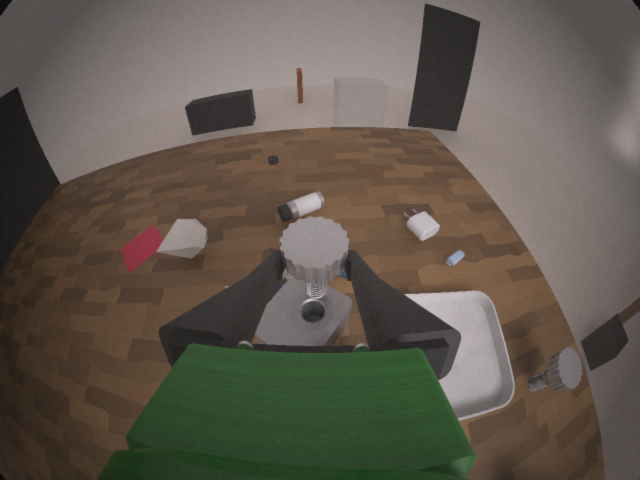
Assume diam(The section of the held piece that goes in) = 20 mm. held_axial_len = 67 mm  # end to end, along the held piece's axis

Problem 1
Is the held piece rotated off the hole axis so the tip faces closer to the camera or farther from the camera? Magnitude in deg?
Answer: 0°
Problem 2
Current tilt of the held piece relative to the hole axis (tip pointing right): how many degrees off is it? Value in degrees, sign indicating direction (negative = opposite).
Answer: 0
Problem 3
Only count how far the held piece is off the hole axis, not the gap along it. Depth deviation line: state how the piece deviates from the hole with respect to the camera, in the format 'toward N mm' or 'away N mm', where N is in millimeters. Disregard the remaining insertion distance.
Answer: away 17.6 mm
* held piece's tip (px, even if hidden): [316, 289]
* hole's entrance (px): [312, 310]
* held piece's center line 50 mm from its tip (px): [314, 255]
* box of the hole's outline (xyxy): [300, 300, 324, 321]
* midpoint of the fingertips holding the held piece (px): [314, 258]
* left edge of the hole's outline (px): [300, 311]
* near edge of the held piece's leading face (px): [316, 298]
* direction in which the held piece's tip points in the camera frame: [0.00, 0.65, 0.76]
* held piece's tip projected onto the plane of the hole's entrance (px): [316, 293]
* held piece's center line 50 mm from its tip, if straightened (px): [314, 255]
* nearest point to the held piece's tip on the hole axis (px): [312, 307]
